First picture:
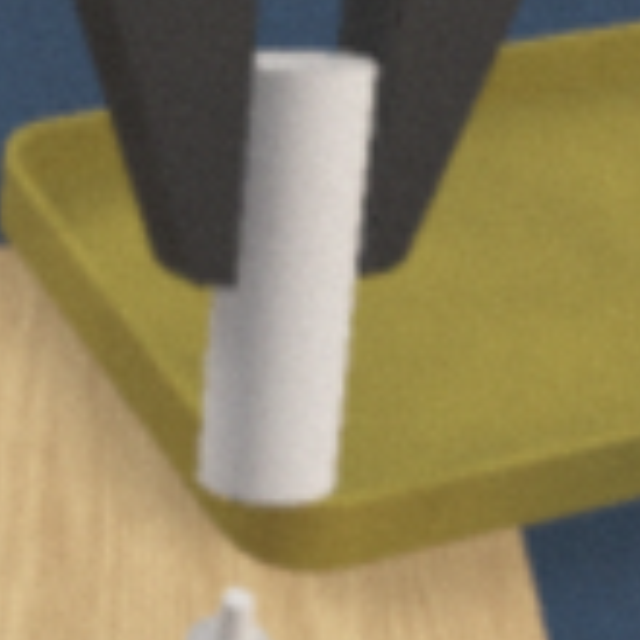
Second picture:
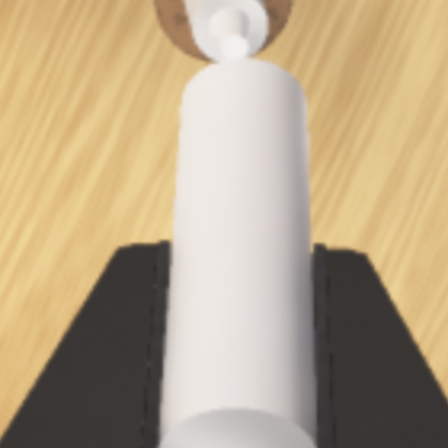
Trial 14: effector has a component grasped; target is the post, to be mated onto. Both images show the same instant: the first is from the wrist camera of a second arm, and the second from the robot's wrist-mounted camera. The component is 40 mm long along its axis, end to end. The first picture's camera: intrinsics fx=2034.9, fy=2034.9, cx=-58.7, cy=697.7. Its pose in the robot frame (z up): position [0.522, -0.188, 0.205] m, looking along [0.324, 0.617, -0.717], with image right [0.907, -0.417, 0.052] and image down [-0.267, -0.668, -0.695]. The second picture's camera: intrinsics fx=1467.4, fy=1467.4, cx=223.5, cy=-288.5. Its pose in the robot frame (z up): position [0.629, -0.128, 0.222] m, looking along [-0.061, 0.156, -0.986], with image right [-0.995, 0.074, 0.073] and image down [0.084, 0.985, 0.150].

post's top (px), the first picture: (238, 598)
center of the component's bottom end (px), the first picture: (265, 483)
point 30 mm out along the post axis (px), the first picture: (289, 362)
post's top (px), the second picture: (234, 47)
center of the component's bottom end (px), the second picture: (244, 103)
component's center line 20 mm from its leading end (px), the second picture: (241, 259)
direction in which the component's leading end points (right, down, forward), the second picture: [0.03, -0.49, 0.87]
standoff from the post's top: 15.4 mm
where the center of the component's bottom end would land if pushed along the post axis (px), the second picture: (232, 48)
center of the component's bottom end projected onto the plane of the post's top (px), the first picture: (240, 598)

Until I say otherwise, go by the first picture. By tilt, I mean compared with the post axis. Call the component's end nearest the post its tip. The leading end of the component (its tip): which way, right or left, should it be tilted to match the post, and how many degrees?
Left, 7°

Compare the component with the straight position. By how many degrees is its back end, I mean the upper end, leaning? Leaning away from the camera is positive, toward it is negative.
+20°
